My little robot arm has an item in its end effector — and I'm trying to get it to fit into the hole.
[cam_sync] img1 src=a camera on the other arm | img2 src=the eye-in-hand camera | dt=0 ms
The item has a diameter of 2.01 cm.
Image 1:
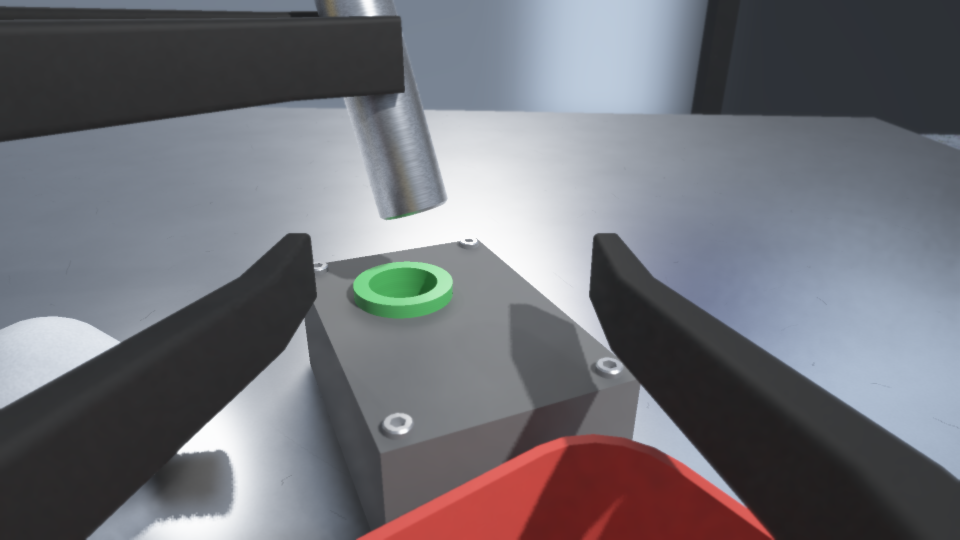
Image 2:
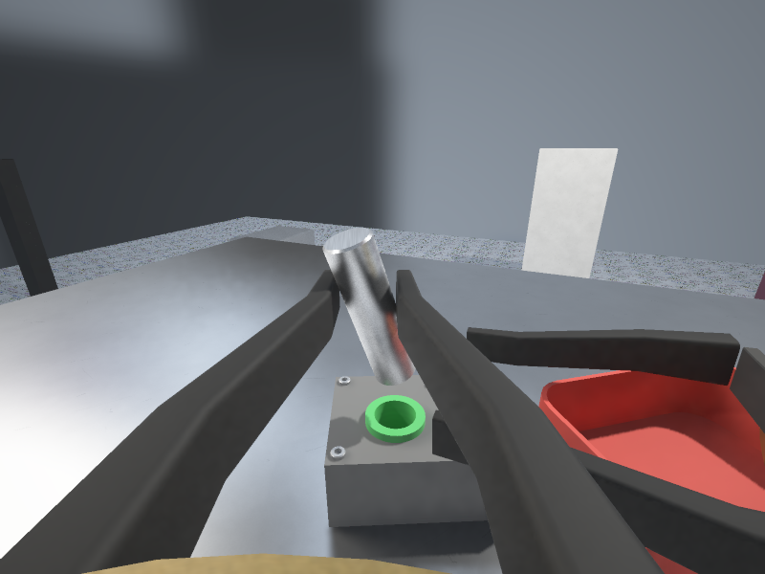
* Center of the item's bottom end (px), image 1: (414, 210)
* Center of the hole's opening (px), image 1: (403, 282)
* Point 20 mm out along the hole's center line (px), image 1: (400, 218)
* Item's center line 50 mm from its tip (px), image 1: (362, 30)
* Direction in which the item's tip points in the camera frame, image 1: [0.25, 0.94, 0.22]
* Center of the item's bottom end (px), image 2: (395, 370)
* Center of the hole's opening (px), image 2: (395, 413)
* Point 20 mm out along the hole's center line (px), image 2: (395, 379)
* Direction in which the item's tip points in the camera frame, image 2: [0.28, 0.82, 0.50]
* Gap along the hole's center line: 21.9 mm
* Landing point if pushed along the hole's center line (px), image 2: (395, 408)
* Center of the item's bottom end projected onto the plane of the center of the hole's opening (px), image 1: (417, 279)
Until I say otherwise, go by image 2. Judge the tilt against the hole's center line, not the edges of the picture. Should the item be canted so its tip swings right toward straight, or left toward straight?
Left
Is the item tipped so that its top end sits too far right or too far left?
left
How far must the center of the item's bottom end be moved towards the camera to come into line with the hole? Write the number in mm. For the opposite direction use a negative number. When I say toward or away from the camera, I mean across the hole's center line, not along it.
4.4
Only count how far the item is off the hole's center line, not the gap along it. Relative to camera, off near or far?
Far
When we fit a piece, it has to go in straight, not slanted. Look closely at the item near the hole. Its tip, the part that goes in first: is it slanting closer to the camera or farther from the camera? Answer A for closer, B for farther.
B
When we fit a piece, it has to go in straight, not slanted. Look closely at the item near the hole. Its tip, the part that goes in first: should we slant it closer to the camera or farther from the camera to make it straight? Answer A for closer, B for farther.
A
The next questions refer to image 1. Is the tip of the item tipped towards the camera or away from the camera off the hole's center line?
Towards
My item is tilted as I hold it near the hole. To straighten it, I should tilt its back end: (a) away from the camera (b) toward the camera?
b
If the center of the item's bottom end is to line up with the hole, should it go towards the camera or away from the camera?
Towards
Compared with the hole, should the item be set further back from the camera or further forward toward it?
Further forward
